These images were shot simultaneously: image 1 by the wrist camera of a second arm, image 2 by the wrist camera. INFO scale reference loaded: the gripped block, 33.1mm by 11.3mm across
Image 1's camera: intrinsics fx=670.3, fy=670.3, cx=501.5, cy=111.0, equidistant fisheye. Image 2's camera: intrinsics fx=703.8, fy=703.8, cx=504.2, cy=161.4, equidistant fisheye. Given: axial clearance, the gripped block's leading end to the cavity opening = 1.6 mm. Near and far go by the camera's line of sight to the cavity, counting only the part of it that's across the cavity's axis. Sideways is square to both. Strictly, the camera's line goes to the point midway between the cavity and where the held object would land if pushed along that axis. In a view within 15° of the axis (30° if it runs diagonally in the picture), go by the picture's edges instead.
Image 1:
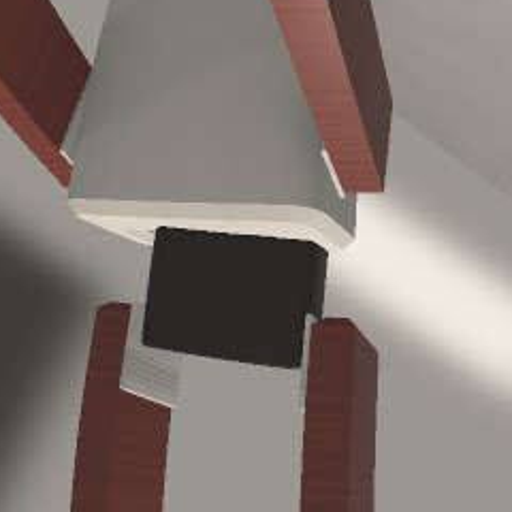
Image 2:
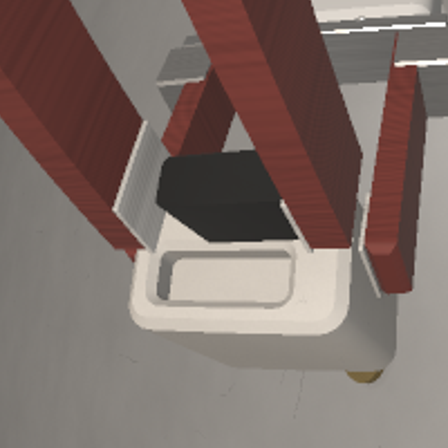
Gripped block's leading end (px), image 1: (240, 238)
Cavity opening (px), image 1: (208, 240)
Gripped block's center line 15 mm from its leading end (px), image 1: (231, 317)
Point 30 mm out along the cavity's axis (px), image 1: (199, 382)
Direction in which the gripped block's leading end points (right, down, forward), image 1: [0.04, -0.93, 0.36]
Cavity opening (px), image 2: (217, 273)
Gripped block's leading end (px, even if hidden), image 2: (271, 218)
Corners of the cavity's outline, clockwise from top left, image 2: (157, 247), (288, 246), (284, 299), (150, 297)
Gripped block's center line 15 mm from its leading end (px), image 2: (243, 191)
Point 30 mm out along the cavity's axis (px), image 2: (152, 225)
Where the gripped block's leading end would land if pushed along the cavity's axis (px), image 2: (274, 220)
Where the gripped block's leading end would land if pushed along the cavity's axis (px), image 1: (241, 230)

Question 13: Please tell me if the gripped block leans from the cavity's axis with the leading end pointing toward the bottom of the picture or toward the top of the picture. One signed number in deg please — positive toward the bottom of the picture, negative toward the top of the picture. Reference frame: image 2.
-2

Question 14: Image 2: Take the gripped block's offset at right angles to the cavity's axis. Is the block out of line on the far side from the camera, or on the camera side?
On the camera side, 2.8 mm.

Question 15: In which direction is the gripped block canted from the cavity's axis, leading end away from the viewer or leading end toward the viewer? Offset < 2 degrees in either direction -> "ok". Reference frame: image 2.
Toward

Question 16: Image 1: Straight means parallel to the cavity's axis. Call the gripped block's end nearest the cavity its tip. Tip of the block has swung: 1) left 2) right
2
